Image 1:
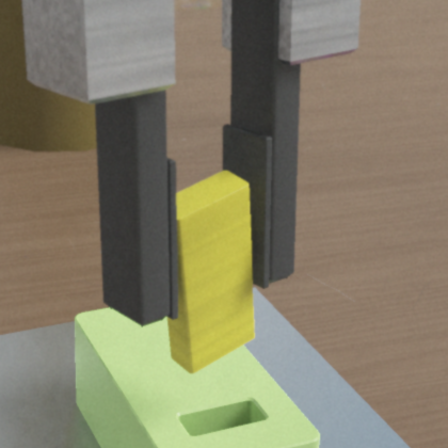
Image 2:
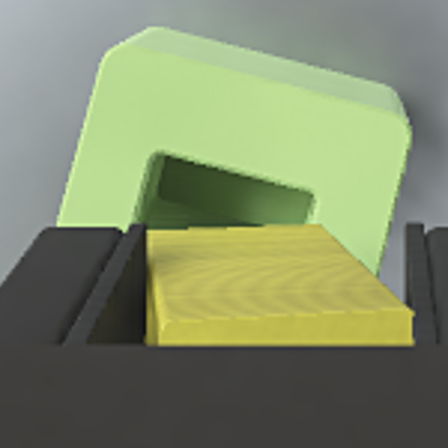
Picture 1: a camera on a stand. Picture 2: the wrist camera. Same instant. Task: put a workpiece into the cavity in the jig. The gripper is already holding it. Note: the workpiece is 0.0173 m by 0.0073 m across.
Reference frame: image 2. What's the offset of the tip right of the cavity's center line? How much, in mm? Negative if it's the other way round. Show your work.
Tip at [234, 267], cavity at [226, 211]
Gap along the axis ≈ 17.4 mm
Pushed straight in, it lands at [246, 227]
Its miss has a component of 19.6 px right
Scale that way ≈ 9.47 px/mm
Offset = 19.6 / 9.47 = 2.1 mm
Answer: 2.1
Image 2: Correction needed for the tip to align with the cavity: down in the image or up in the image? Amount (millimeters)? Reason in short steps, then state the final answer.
Tip at [234, 267], cavity at [226, 211]
Gap along the axis ≈ 17.4 mm
Pushed straight in, it lands at [246, 227]
Its miss has a component of 16.2 px down in the image
Scale that way ≈ 9.7 px/mm
Offset = 16.2 / 9.7 = 1.7 mm
Answer: up, 1.7 mm
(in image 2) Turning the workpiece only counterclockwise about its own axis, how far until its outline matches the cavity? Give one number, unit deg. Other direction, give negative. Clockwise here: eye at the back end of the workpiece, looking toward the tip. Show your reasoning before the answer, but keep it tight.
Across its tip, its midline runs from [140, 272] to [325, 263]
Matched to the cavity, that would run from [143, 247] to [322, 287]
So it's rolled about 14° counterclockwise
Answer: -14
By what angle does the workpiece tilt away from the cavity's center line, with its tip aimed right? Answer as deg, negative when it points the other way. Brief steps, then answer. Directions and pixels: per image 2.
Tip at [234, 267]
30 mm back along its center line: [275, 343]
If it were straight, that would be at [203, 372]
The difference has a component of 71.6 px right
At about 13.99 px/mm, that's 71.6 / 13.99 = 5.1 mm
Its back end leans asin(5.1 / 30) = 10° that way, so its tip points left
Answer: -10
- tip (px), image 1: [213, 347]
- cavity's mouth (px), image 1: [222, 416]
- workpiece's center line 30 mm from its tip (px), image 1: [204, 228]
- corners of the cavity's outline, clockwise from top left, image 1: [176, 414], [251, 397], [267, 417], [191, 435]
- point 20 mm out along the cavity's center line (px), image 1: [226, 337]
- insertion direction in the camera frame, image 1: [-0.01, 0.89, 0.46]
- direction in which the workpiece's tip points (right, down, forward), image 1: [0.09, 0.80, 0.59]
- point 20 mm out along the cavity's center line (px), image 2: [209, 256]
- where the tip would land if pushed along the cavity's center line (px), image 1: [209, 415]
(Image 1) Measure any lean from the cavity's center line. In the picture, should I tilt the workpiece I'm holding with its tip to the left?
Yes
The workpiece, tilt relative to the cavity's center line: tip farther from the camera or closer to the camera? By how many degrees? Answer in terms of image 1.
farther, 9°
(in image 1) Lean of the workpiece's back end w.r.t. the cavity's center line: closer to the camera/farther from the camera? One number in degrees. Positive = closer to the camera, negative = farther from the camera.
9
